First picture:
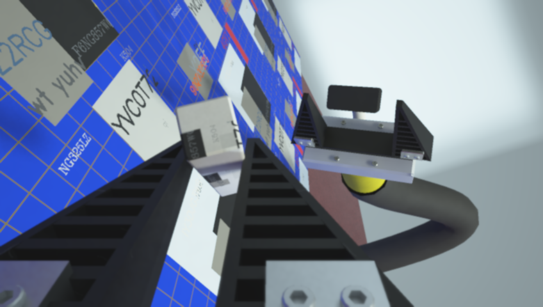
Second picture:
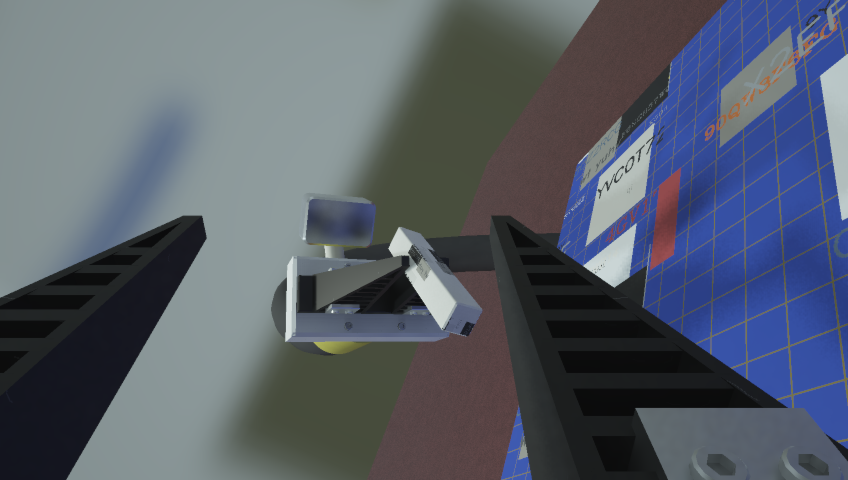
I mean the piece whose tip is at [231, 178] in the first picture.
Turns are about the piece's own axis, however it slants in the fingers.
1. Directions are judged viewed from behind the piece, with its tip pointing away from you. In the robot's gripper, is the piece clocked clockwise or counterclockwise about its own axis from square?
counterclockwise
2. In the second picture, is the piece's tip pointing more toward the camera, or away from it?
toward
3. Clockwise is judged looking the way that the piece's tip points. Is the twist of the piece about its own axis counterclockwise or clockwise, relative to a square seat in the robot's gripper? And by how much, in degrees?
15 deg counterclockwise
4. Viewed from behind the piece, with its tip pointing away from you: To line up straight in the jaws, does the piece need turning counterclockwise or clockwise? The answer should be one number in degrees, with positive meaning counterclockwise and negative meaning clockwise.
-15
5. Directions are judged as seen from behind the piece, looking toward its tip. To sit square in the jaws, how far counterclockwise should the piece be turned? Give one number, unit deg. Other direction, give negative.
-15
